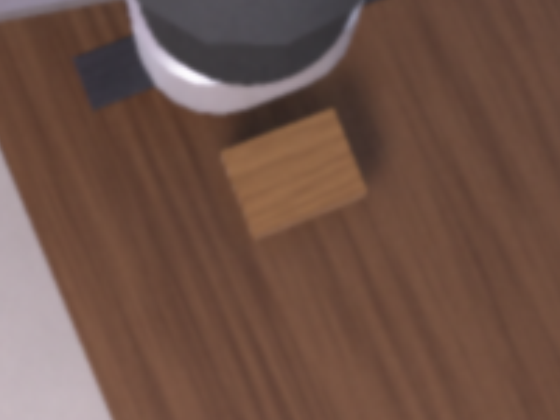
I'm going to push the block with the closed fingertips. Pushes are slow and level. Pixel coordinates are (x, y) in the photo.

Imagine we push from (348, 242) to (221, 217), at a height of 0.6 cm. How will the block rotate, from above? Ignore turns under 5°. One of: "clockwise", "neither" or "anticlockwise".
clockwise
